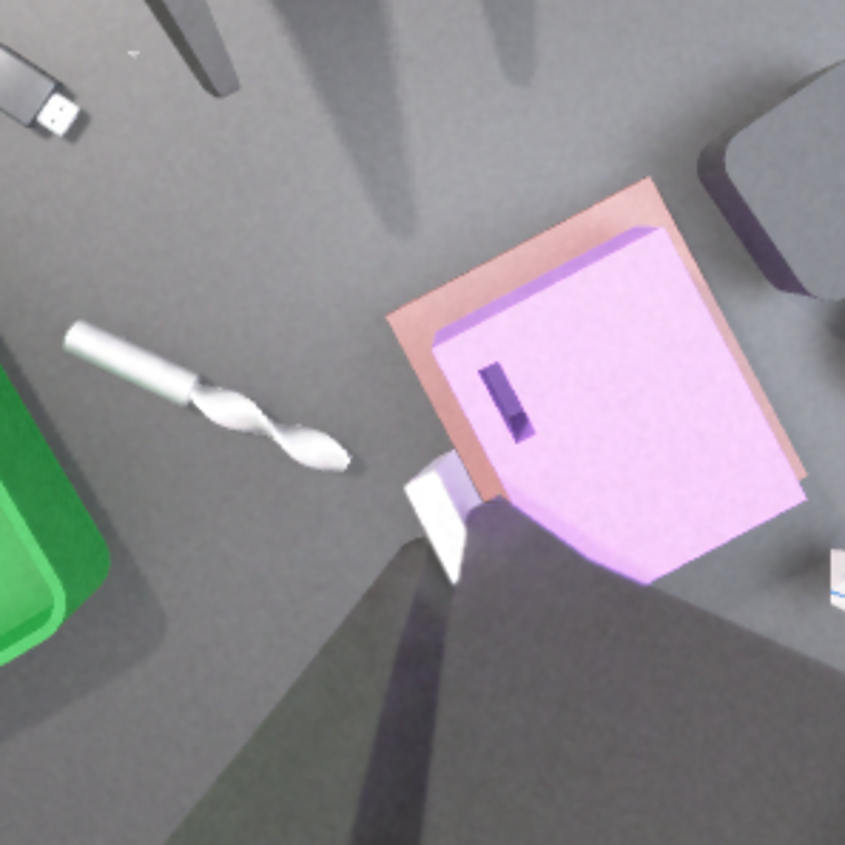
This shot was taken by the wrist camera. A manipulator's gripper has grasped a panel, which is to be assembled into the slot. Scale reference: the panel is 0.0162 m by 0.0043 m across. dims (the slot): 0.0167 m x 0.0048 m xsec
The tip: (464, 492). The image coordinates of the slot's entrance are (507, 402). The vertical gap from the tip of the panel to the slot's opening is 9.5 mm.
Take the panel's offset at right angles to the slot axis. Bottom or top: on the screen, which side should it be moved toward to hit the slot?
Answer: top
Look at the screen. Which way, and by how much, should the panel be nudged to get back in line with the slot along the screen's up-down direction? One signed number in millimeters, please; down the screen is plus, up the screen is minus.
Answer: -15.8 mm
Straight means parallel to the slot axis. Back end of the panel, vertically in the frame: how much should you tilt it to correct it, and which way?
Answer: 9°, down
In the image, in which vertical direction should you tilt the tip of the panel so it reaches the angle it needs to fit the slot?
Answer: Up
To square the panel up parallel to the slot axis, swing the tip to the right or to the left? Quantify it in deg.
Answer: 1° left
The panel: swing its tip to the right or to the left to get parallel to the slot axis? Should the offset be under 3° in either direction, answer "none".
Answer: none
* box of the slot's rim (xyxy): [477, 360, 537, 444]
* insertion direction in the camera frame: [0.00, 0.00, 1.00]
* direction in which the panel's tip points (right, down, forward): [0.02, 0.15, 0.99]
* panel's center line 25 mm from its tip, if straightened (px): (464, 524)
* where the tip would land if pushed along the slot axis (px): (464, 481)
